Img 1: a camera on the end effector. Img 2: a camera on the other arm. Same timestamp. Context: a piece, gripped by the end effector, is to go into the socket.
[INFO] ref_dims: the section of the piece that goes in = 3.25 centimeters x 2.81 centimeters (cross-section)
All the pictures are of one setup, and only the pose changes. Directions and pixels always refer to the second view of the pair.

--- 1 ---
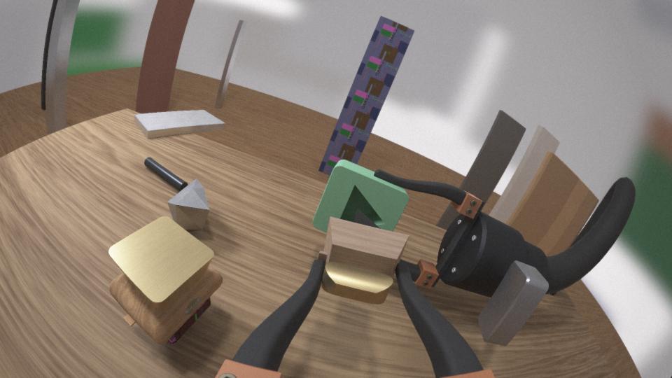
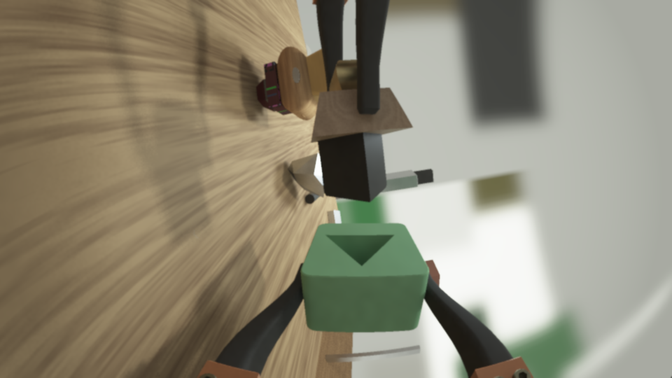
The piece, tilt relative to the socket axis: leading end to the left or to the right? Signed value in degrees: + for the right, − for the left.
+5.9
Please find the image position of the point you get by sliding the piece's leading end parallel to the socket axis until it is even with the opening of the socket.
[359, 249]

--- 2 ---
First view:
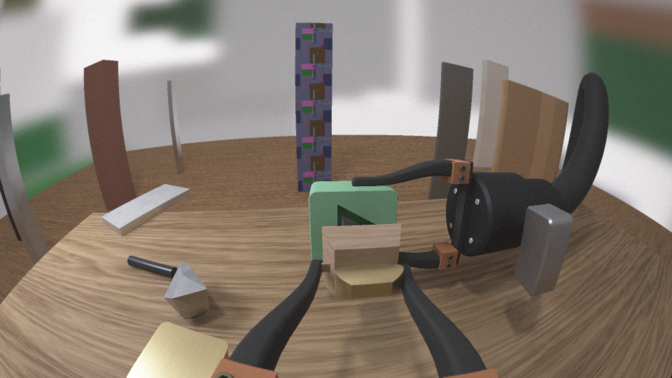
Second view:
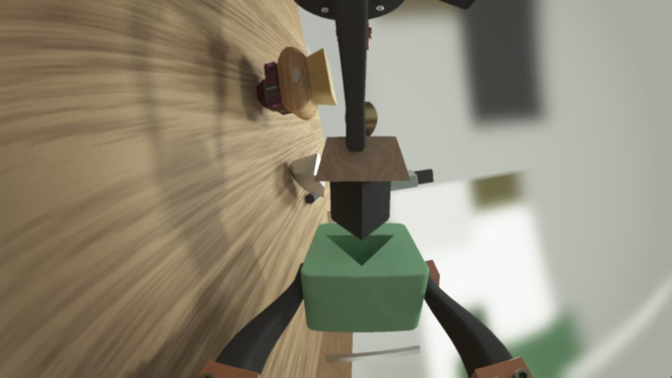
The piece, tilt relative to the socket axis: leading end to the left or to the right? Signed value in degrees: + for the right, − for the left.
+0.1
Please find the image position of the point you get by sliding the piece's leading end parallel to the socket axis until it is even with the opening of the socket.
[360, 243]

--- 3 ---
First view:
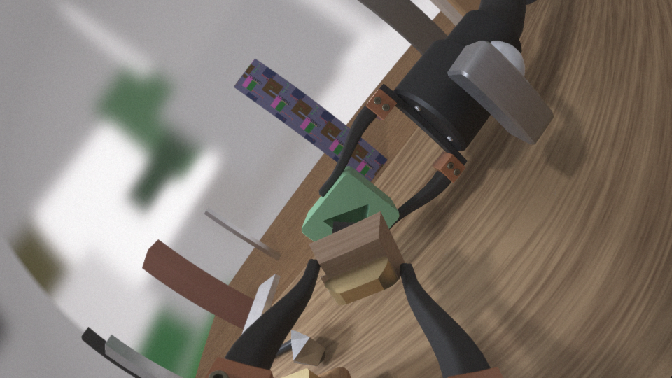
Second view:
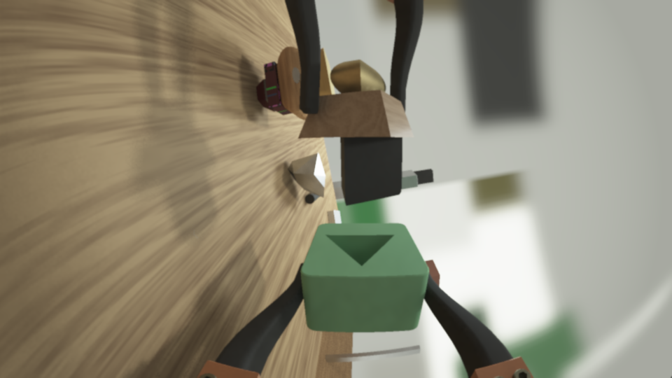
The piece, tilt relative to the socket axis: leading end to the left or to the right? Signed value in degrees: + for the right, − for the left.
0.0
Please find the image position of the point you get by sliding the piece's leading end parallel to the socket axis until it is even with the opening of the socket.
[362, 248]

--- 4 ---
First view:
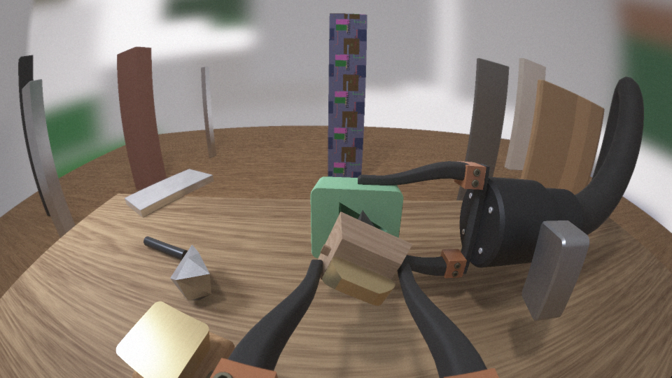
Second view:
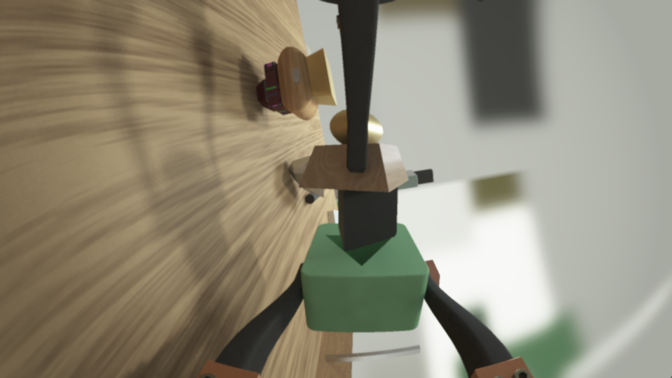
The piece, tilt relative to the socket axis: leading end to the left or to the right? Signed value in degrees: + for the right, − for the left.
+0.4
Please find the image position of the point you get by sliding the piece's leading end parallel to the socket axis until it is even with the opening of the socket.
[359, 249]

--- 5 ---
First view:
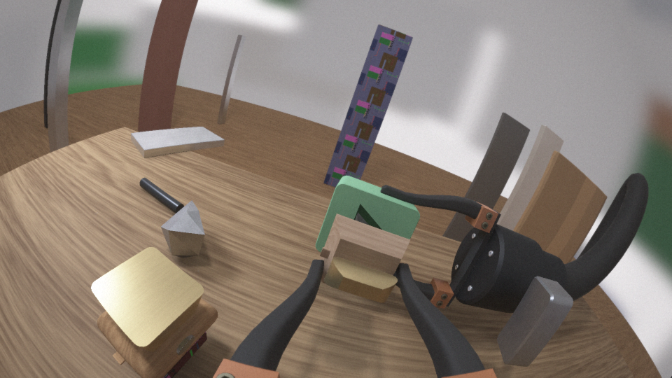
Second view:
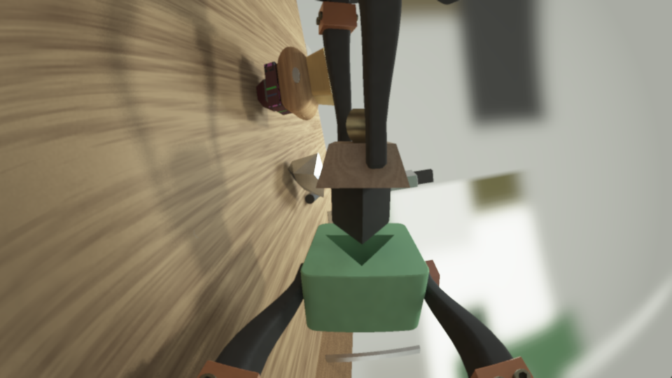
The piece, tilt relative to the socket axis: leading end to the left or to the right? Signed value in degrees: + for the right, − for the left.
-0.1
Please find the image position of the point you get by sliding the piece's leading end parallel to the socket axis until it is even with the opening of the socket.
[360, 242]

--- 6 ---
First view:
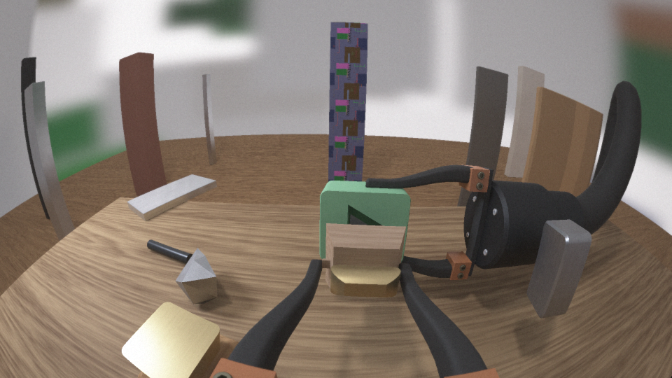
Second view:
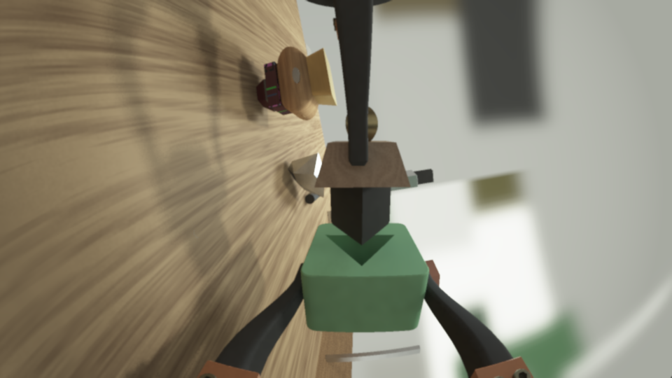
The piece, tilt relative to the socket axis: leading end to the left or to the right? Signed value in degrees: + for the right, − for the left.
0.0
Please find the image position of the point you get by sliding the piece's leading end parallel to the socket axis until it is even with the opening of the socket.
[360, 243]
